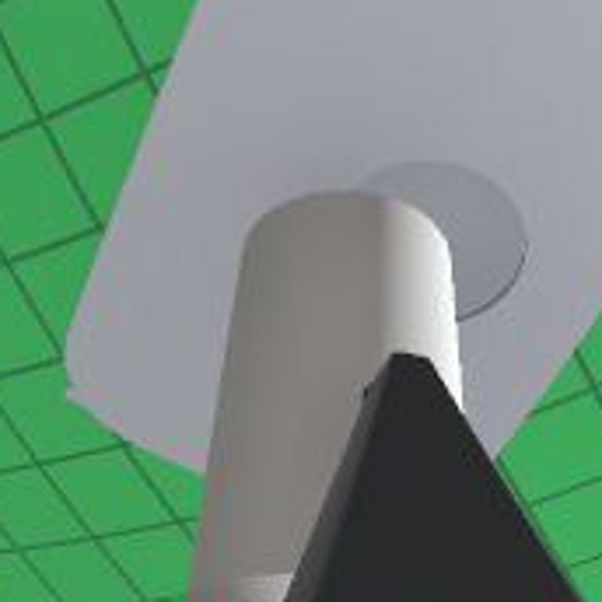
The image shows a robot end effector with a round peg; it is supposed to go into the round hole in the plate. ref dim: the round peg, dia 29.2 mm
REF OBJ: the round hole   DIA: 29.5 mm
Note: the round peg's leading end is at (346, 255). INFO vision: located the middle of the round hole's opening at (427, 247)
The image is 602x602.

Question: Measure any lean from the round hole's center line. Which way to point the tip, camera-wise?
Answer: Away from the camera.

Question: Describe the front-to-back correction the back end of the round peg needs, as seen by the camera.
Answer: Leaning toward the camera

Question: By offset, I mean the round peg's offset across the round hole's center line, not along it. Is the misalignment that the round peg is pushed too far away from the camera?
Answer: No

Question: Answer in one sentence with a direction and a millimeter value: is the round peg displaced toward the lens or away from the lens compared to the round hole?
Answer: It is displaced 1 mm toward the lens.
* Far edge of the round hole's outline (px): (412, 324)
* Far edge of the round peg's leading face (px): (336, 310)
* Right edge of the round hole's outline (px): (524, 259)
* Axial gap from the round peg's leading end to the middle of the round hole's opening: 7 mm
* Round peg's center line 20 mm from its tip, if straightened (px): (325, 335)
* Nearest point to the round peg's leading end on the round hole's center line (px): (425, 273)
